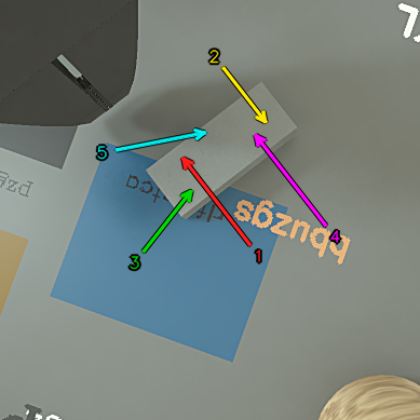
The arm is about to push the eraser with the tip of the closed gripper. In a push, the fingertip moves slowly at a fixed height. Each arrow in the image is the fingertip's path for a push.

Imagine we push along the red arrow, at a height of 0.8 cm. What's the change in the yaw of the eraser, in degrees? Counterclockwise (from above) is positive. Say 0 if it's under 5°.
-27
